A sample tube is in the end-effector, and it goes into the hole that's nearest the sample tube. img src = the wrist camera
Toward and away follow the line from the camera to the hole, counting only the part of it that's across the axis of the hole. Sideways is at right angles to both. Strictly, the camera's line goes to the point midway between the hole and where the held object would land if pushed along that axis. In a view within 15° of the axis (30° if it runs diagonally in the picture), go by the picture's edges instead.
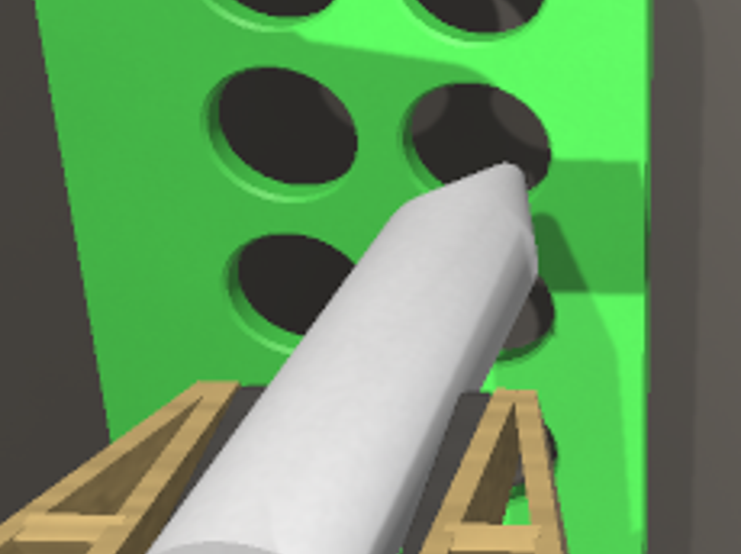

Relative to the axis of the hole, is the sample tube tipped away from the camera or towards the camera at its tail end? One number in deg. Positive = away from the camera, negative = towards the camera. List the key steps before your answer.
If it were straight, the sample tube would be seen about 37° from end-on
It's seen about 38° from end-on
Its tail end leans 38 - 37 = 1° away from the camera, so its tip points towards the camera
Final answer: 1
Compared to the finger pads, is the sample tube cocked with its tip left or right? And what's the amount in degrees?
0°
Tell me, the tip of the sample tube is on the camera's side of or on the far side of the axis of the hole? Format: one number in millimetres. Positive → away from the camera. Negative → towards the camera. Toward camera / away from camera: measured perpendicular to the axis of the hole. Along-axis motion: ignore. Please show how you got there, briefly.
Tip at (507, 178), hole at (475, 150)
Gap along the axis ≈ 7.7 mm
Pushed straight in, it lands at (534, 135)
Its miss has a component of 42.6 px towards the camera
Scale that way ≈ 8.79 px/mm
Offset = 42.6 / 8.79 = 4.8 mm
Final answer: -4.8
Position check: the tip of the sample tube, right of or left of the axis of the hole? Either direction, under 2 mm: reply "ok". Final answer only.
right
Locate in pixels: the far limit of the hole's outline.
(441, 201)
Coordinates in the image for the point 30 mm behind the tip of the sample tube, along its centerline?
(358, 424)
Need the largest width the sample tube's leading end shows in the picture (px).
36 px
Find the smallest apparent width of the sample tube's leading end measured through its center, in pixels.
29 px
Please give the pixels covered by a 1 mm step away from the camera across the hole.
8.7
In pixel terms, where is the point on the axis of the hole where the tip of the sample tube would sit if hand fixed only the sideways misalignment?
(444, 194)
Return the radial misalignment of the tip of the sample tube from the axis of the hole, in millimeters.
6.2 mm
